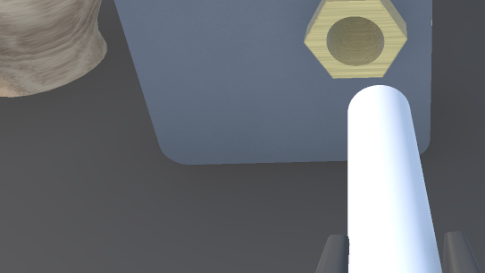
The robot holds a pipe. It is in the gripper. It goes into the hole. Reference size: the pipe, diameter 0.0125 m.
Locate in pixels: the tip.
[379, 112]
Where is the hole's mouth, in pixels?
[355, 41]
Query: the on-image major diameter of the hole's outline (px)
58
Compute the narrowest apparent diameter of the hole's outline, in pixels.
49
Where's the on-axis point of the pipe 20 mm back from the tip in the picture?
[385, 175]
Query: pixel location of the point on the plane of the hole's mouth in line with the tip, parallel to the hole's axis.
[379, 43]
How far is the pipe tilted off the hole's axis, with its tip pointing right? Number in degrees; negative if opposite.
-2.9
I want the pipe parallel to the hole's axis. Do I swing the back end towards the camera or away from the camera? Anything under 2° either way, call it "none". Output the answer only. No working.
Away
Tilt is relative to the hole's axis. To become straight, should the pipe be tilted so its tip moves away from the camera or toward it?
It should be tilted so its tip moves toward the camera.
